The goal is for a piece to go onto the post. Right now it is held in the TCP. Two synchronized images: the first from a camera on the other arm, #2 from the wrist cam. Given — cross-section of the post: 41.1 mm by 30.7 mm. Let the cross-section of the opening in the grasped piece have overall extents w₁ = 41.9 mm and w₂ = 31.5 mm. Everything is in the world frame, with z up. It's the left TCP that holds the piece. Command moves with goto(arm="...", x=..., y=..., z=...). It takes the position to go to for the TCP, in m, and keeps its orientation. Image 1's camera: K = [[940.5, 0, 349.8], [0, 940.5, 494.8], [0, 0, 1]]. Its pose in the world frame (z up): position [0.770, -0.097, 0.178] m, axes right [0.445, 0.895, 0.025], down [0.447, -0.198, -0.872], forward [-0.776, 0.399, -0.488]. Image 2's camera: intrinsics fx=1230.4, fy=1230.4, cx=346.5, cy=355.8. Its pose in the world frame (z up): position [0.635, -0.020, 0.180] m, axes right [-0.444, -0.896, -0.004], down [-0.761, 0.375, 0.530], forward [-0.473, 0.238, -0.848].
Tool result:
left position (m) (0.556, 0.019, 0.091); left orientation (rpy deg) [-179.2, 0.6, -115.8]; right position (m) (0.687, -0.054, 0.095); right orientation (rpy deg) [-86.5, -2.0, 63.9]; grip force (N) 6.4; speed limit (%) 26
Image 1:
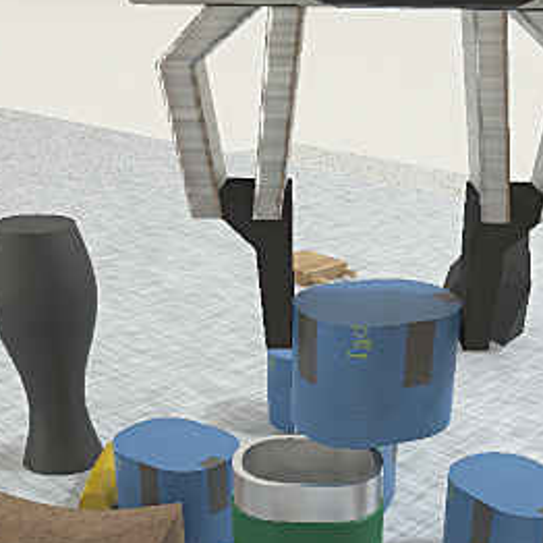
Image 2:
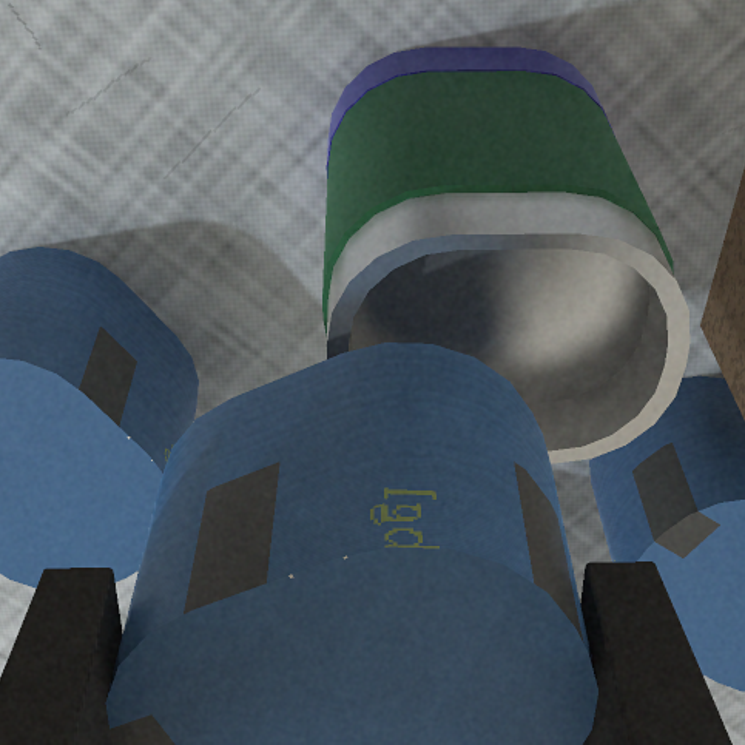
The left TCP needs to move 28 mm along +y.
goto(arm="left", x=0.556, y=0.047, z=0.091)

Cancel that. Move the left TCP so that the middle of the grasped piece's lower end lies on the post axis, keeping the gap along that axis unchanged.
goto(arm="left", x=0.561, y=-0.003, z=0.091)
